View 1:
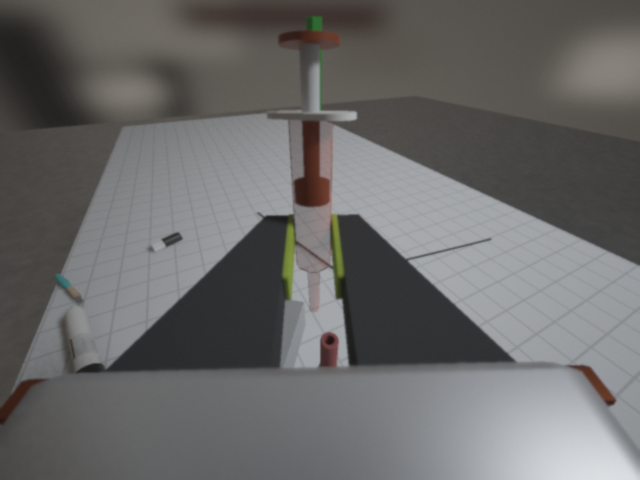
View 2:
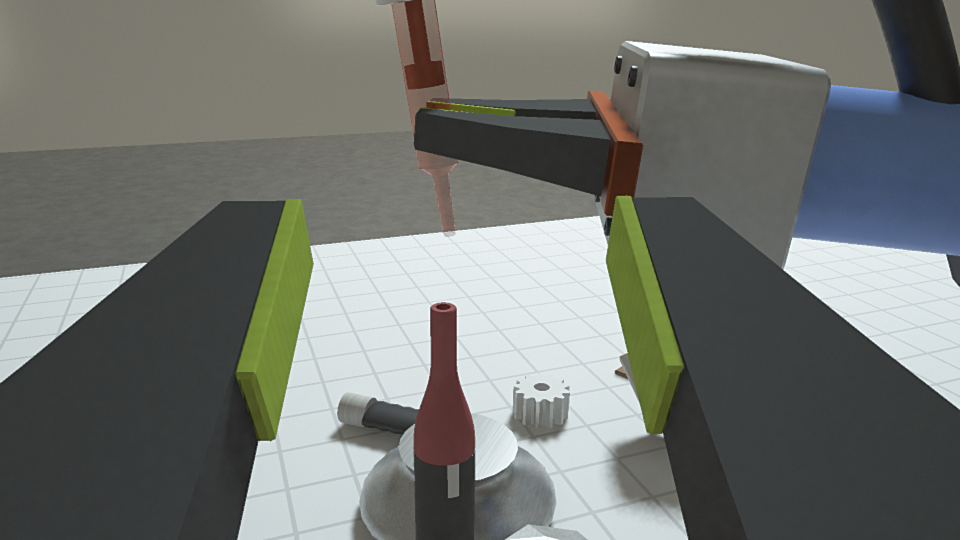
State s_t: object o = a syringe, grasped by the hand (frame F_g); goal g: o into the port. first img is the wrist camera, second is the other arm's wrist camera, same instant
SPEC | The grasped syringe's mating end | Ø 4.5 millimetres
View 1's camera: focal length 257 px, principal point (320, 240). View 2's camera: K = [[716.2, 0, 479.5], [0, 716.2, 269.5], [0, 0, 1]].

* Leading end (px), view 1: (314, 309)
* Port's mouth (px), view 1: (329, 340)
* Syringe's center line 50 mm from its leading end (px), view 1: (311, 178)
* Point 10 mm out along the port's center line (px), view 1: (330, 326)
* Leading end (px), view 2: (449, 235)
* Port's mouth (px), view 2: (443, 306)
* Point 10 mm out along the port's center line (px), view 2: (443, 277)
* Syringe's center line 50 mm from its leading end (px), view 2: (422, 60)
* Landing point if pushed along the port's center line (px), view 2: (450, 315)
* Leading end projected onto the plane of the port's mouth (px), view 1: (314, 346)

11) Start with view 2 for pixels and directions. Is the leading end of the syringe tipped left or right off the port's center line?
Right

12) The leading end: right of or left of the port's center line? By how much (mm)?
Right, 2 mm

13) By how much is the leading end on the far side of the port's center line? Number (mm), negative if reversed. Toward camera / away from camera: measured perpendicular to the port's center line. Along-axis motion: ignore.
-7

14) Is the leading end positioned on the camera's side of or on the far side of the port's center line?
Camera's side
